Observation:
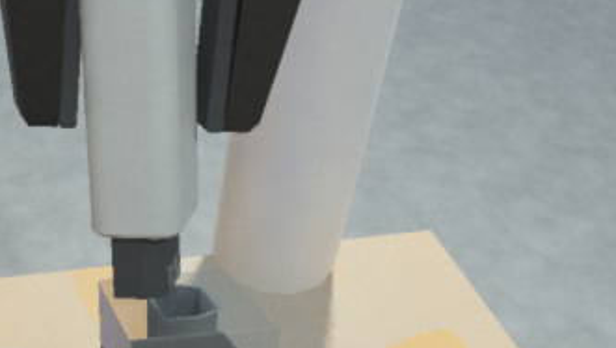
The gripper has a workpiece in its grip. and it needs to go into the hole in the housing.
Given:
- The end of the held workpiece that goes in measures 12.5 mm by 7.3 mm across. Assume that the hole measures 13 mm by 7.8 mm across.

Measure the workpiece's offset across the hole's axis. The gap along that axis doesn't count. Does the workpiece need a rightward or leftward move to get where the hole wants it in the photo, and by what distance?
Rightward, 4.7 mm
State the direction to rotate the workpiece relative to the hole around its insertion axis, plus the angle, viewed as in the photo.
counterclockwise, 25.2°
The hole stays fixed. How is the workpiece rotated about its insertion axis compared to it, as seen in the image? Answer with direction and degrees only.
clockwise 25.2 degrees
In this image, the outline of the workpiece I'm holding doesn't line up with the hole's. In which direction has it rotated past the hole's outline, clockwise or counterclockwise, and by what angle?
Clockwise, 25.2°.
